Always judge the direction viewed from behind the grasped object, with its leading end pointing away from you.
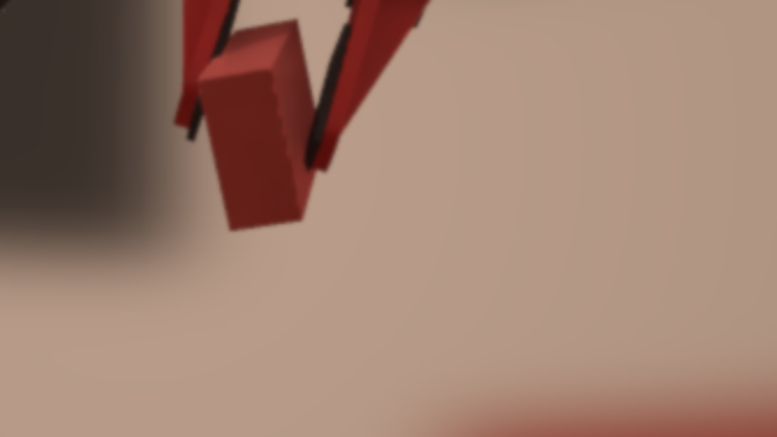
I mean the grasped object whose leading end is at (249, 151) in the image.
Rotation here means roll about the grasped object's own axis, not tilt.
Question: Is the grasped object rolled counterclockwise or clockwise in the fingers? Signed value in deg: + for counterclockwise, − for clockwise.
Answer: -29
